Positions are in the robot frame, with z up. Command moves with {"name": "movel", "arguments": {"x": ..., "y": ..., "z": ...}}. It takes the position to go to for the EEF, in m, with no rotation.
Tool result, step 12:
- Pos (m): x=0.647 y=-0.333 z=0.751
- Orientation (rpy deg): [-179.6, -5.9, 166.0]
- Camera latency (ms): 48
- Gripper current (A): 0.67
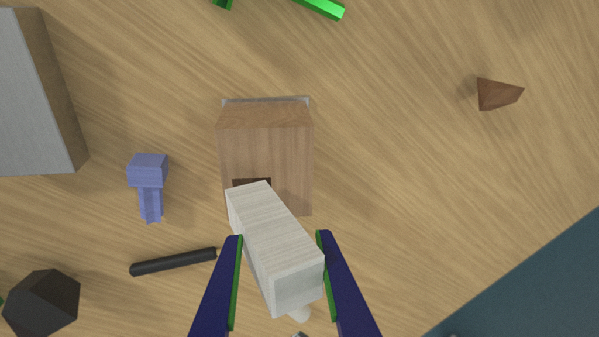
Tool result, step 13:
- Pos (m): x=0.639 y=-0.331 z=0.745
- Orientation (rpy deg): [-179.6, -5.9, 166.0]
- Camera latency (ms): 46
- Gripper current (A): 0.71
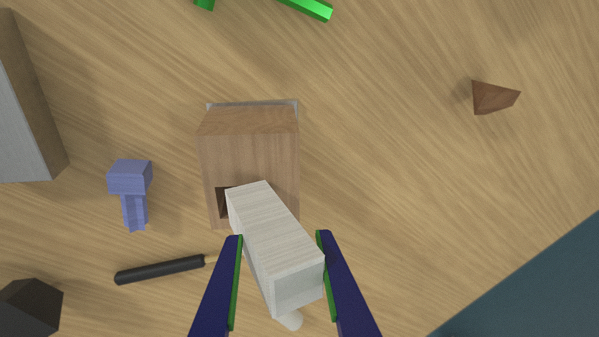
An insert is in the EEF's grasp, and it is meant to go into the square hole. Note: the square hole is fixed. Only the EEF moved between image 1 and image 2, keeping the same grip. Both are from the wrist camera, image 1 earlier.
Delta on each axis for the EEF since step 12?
x=-0.008 y=0.002 z=-0.006

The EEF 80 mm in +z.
{"name": "movel", "arguments": {"x": 0.639, "y": -0.331, "z": 0.825}}
